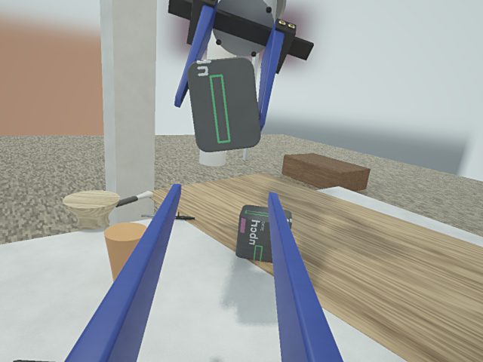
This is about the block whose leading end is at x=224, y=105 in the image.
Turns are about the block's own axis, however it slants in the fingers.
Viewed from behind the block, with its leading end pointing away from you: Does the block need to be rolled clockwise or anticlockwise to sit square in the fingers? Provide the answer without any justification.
anticlockwise
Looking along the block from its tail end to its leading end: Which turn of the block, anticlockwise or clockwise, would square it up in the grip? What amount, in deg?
anticlockwise, 23 deg
